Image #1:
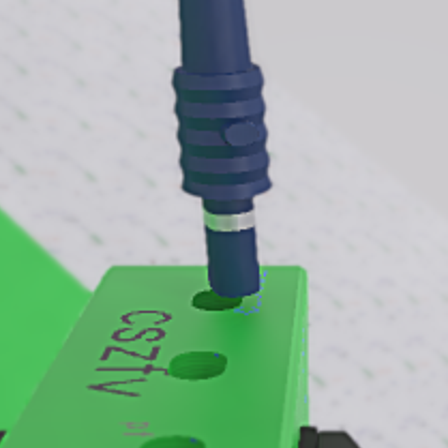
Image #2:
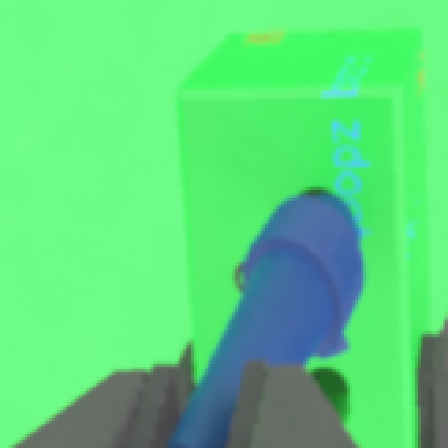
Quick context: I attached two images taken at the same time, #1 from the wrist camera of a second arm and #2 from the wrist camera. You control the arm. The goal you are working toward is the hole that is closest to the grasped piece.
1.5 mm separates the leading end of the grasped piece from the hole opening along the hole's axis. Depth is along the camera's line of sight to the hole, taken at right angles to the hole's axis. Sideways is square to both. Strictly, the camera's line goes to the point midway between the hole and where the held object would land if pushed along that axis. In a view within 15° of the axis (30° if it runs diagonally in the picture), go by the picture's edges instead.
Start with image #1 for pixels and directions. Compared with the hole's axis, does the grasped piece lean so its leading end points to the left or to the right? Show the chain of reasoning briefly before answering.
Leading end at (234, 288)
30 mm back along its center line: (213, 34)
If it were straight, that would be at (227, 34)
The difference has a component of 14.0 px to the left
At about 8.86 px/mm, that's 14.0 / 8.86 = 1.6 mm
Its tail end leans asin(1.6 / 30) = 3° that way, so its leading end points to the right
=> Right
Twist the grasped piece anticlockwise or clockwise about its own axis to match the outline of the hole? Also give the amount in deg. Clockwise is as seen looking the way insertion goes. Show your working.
Across its leading end, its midline runs from (213, 291) to (255, 284)
Matched to the hole, that would run from (213, 289) to (256, 286)
So it's rolled about 20° anticlockwise
=> 20 degrees clockwise
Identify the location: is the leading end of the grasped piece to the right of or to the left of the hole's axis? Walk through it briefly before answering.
Leading end at (234, 288), hole at (217, 299)
Gap along the axis ≈ 1.5 mm
Pushed straight in, it lands at (235, 299)
Its miss has a component of 17.7 px to the right
Scale that way ≈ 8.3 px/mm
Offset = 17.7 / 8.3 = 2.1 mm
=> Right
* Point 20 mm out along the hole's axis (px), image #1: (212, 135)
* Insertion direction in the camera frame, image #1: [0.00, 0.95, 0.32]
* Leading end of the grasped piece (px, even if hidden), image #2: (333, 225)
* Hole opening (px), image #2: (317, 222)
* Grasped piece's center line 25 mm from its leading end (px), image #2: (294, 294)
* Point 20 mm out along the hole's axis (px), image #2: (295, 274)
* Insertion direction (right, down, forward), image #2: [0.10, -0.29, 0.95]
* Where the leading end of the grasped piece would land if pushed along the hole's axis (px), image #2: (335, 222)
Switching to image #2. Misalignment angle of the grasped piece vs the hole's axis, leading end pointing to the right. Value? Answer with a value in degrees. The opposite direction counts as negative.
+3
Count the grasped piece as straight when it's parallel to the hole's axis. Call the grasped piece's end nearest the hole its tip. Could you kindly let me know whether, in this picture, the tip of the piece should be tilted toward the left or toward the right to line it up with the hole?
The tip should be tilted toward the left.
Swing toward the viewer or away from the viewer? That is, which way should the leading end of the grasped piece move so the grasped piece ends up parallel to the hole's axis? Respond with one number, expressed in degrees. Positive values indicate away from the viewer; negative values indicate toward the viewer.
+1
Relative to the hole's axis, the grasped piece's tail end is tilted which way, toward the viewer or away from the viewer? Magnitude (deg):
1 degree away
